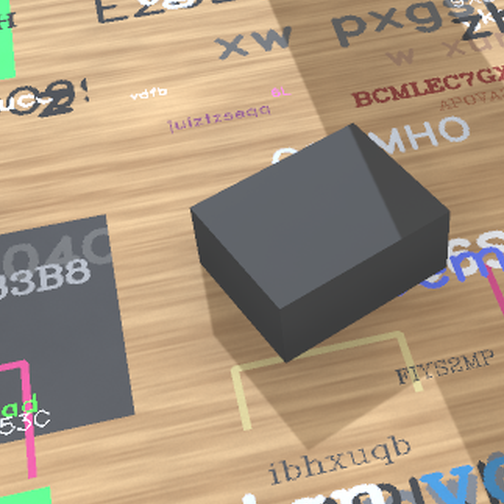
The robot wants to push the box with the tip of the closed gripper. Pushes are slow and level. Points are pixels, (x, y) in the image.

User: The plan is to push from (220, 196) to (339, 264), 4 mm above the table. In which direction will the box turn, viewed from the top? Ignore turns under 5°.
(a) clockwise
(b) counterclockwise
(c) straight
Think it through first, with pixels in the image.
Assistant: In the image, it goes mostly right.
The center of mass is at (321, 237). Projected to the push's height, it's at (322, 258).
The push's line passes through the center of mass.
Pushing right, through the center of mass, slides it with almost no turn.
Answer: c
